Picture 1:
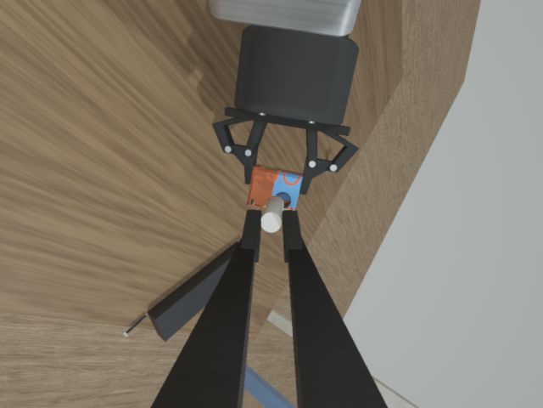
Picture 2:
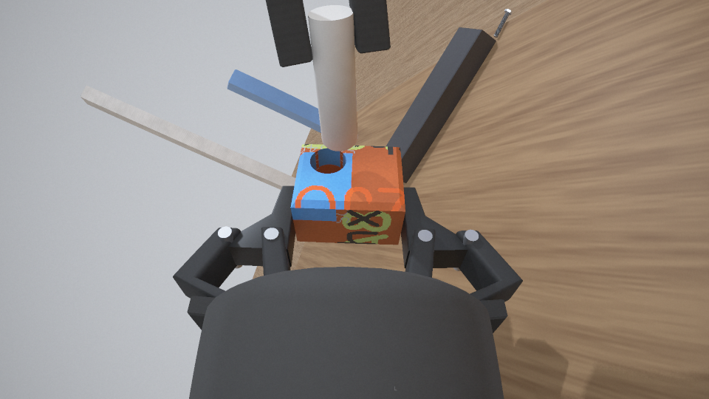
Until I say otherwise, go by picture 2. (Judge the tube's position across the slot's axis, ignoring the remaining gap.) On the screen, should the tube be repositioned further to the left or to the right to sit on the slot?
It should be repositioned further to the left.

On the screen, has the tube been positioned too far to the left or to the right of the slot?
It has been positioned too far to the right.

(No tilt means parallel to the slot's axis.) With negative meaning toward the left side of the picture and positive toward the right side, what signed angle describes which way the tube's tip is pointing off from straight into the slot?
+3°

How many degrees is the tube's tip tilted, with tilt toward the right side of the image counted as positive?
3°

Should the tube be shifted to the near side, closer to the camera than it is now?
Yes

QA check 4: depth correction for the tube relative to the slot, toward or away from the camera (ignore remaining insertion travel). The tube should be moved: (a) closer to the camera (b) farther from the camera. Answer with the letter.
a
